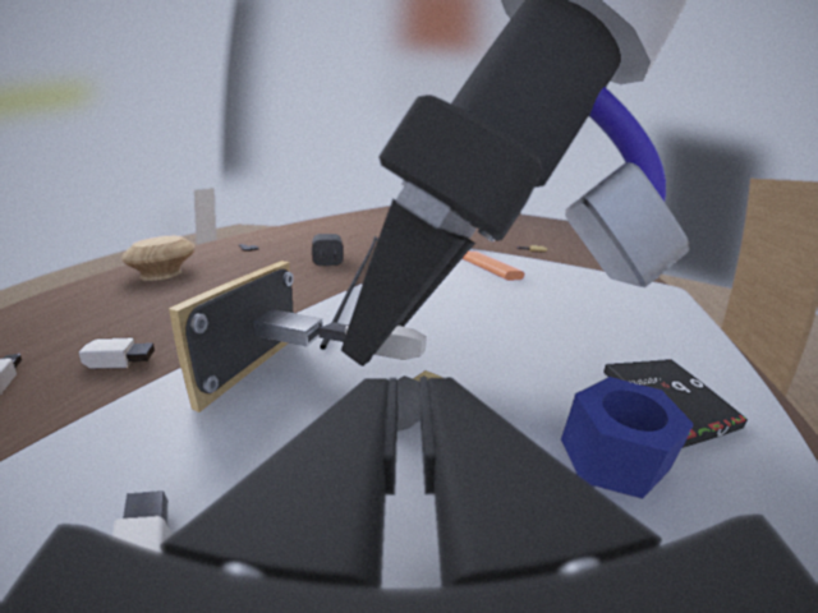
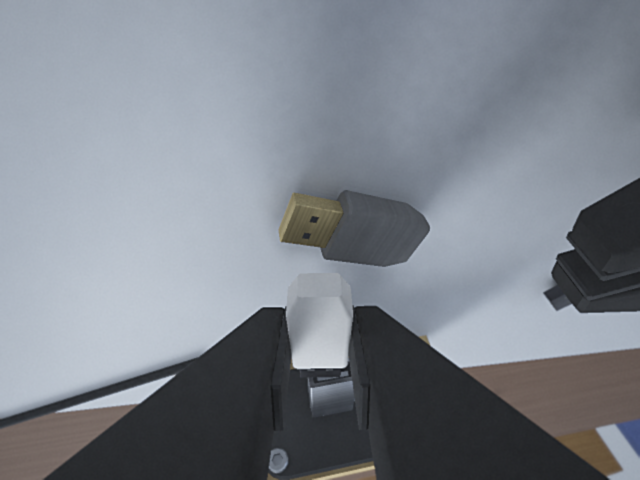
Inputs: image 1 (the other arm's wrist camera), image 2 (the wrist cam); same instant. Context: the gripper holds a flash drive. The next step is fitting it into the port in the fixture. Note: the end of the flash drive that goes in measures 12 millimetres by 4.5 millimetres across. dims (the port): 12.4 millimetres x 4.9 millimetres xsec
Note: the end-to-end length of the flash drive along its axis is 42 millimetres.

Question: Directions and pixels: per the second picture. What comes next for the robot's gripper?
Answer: Turn the flash drive 10 deg counterclockwise, as seen from its tail end. Shift the flash drive 4 mm right and 1 mm farther from the camera. Then slide it straight in.
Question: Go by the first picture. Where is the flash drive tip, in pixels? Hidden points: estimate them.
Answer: (325, 329)
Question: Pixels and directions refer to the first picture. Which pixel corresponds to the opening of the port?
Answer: (315, 332)
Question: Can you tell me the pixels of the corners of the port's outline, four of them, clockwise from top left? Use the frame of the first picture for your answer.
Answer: (307, 332), (321, 321), (322, 331), (308, 343)
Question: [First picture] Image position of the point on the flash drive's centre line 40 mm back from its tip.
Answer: (418, 345)
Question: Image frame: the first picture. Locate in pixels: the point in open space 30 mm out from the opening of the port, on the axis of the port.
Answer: (383, 344)
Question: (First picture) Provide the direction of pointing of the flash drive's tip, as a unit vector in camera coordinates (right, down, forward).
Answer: [-0.96, -0.14, 0.23]
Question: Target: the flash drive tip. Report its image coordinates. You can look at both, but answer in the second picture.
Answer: (320, 370)
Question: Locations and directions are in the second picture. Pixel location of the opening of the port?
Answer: (332, 372)
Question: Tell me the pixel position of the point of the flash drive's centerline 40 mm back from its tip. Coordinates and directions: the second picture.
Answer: (319, 290)
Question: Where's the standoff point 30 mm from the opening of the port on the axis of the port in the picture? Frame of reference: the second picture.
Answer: (334, 319)
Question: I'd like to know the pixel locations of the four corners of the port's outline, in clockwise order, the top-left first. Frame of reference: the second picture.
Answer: (311, 368), (349, 361), (353, 376), (313, 383)
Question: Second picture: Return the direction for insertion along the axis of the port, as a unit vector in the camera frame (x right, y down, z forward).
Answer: [0.01, 0.70, 0.71]
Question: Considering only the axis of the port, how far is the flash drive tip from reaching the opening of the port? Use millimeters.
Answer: 3 mm
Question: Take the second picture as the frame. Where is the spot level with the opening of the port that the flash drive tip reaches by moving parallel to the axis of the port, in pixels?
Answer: (320, 374)
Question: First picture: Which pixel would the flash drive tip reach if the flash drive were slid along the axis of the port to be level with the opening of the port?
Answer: (319, 328)
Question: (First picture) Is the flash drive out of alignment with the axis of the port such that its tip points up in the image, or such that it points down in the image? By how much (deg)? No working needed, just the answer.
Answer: 0 deg
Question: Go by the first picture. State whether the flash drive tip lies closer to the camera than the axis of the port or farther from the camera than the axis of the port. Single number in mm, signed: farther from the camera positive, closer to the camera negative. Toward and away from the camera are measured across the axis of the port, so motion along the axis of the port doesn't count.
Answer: 3
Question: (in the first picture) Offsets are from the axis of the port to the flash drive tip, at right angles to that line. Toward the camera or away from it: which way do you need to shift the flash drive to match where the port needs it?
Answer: Toward
